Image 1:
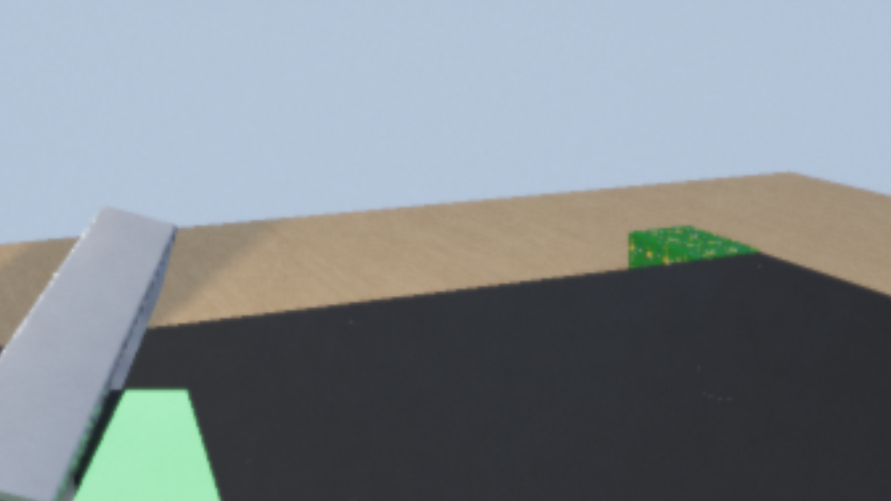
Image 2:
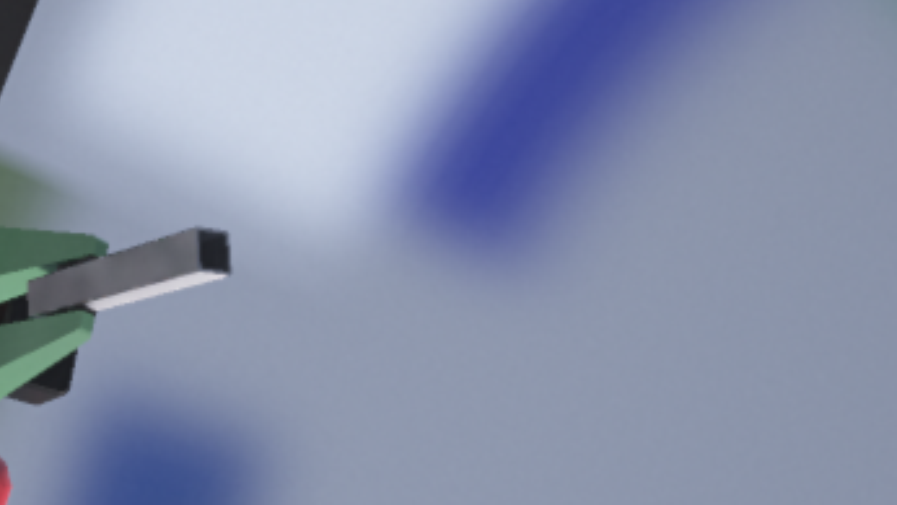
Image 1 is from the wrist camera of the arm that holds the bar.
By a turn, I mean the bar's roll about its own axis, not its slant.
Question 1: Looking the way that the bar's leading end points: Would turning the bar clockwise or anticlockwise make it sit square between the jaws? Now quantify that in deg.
anticlockwise, 16 degrees
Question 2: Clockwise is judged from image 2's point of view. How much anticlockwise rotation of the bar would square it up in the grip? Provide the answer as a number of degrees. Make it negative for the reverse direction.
-16
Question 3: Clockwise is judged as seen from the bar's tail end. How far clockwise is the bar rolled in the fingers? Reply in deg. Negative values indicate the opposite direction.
16
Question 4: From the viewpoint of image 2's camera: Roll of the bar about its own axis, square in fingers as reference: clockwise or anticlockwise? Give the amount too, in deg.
anticlockwise, 16 degrees
